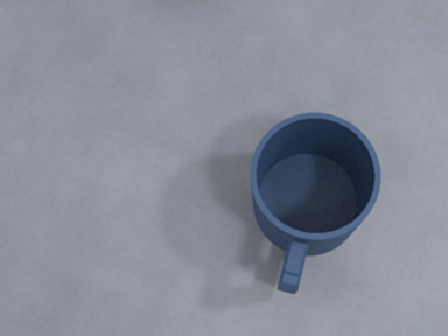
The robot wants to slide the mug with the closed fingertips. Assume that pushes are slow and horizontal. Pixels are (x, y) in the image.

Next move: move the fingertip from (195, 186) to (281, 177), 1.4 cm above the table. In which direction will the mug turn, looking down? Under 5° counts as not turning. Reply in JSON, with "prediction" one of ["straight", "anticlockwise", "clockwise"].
{"prediction": "clockwise"}

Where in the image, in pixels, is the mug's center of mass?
(308, 200)

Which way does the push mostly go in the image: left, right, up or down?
right
